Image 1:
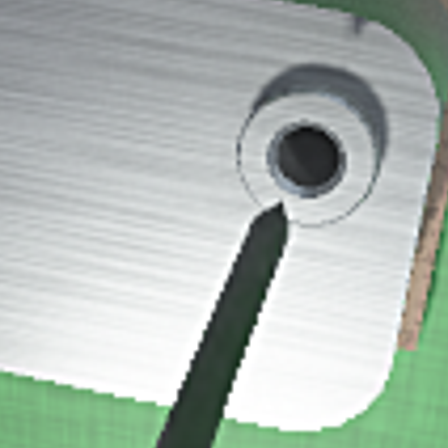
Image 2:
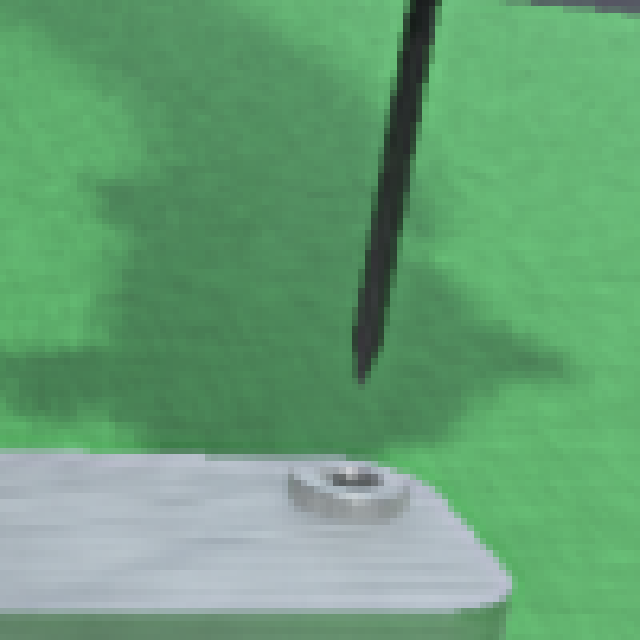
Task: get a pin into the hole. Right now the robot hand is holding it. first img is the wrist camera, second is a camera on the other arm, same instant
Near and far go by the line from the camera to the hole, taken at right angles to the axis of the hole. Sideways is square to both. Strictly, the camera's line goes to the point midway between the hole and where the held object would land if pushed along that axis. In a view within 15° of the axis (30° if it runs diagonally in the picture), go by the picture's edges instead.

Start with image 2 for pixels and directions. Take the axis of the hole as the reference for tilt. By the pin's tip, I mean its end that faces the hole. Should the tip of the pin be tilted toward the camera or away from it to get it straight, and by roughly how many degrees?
Toward the camera, 5°

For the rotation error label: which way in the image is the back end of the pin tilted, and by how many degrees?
Right, 2°

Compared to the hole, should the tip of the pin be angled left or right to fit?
Right.

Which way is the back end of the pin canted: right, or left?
It's canted right.
